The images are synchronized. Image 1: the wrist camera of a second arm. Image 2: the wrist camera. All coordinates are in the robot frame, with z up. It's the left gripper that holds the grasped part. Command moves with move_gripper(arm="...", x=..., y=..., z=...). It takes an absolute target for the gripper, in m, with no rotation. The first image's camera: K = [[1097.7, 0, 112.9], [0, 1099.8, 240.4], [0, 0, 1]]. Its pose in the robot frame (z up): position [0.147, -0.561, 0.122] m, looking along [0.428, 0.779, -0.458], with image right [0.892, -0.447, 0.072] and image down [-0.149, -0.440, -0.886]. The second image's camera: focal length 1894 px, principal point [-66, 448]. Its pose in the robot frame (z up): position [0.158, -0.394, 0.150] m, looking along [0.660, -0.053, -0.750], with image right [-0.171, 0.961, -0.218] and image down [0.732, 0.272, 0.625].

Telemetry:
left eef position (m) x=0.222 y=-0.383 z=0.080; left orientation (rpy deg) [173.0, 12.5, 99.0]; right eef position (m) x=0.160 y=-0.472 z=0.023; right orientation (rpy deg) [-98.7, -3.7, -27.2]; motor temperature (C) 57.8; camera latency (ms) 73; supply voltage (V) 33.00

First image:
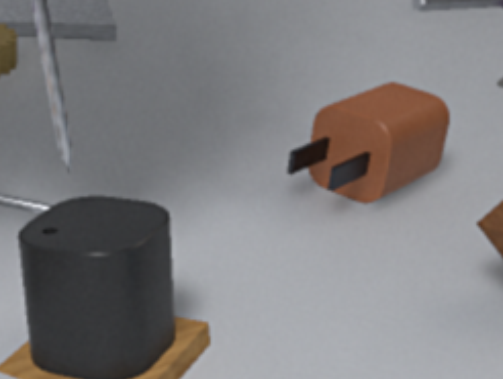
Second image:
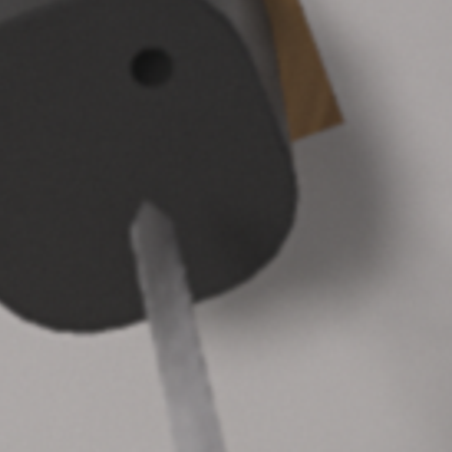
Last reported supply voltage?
33.00 V
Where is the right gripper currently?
x=0.160 y=-0.472 z=0.023
